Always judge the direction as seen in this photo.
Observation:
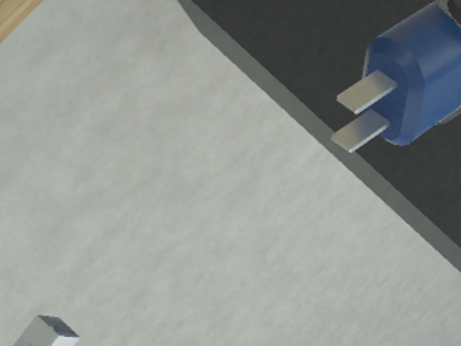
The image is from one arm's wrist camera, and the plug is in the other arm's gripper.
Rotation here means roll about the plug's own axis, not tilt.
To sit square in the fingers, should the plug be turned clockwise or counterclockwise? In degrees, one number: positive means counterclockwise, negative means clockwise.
-12

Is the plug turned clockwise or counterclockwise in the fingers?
counterclockwise
